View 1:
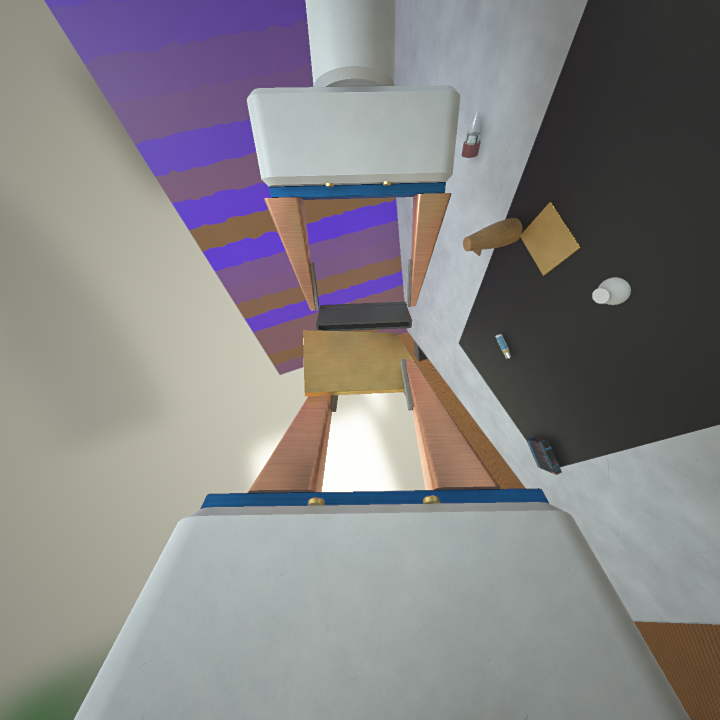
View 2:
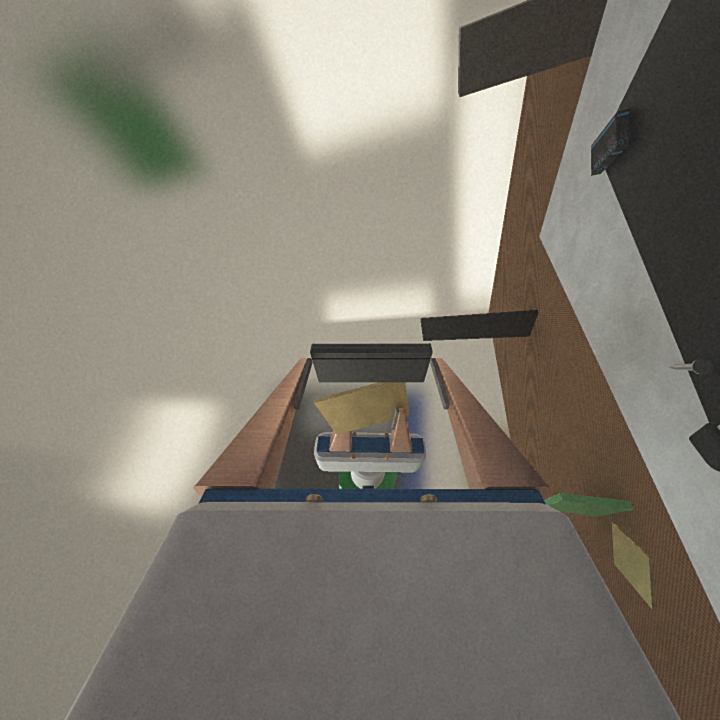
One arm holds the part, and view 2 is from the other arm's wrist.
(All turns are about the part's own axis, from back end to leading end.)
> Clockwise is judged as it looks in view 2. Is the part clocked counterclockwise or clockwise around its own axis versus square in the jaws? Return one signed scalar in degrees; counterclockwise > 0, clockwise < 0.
11

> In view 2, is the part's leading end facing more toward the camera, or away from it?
Toward
